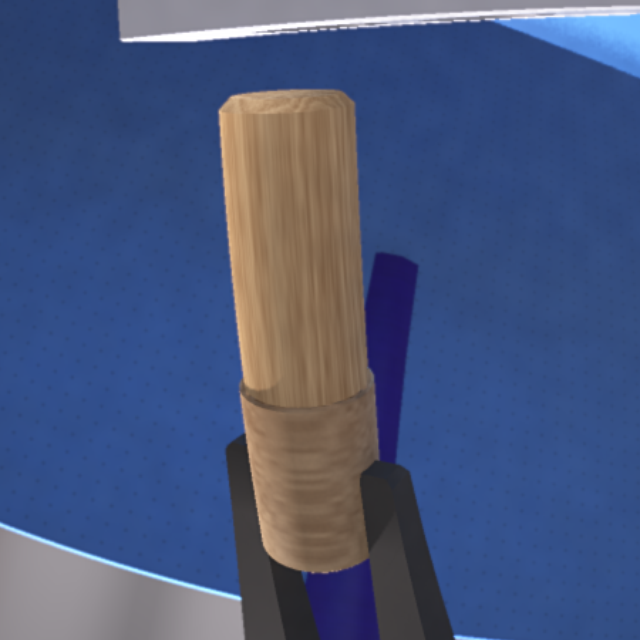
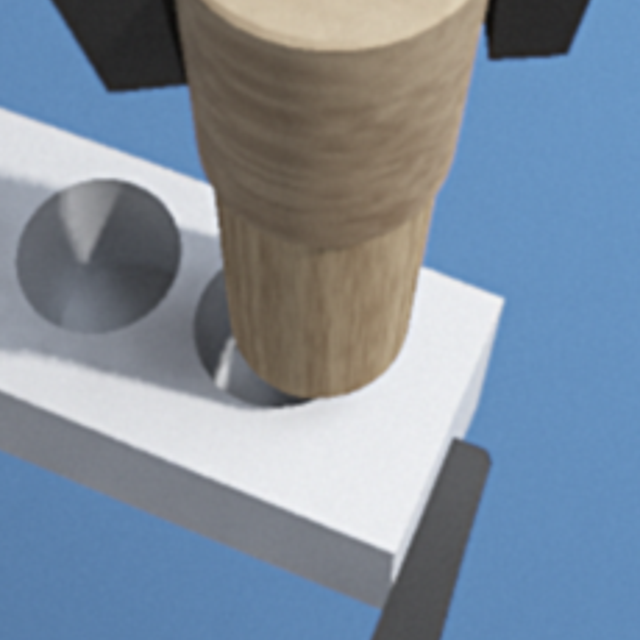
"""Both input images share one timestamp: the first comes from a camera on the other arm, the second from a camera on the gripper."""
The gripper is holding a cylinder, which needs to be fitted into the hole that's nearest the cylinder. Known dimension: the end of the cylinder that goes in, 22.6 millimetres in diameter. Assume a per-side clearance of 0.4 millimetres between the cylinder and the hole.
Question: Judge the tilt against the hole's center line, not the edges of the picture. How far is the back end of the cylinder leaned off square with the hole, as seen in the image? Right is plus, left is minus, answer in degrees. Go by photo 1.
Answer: -1.7°
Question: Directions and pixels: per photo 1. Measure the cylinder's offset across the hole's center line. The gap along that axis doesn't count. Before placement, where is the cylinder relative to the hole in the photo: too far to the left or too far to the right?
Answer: It's too far to the left.
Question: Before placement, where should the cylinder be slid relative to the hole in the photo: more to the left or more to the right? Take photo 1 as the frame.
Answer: It should be slid more to the right.
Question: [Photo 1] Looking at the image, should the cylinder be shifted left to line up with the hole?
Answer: No
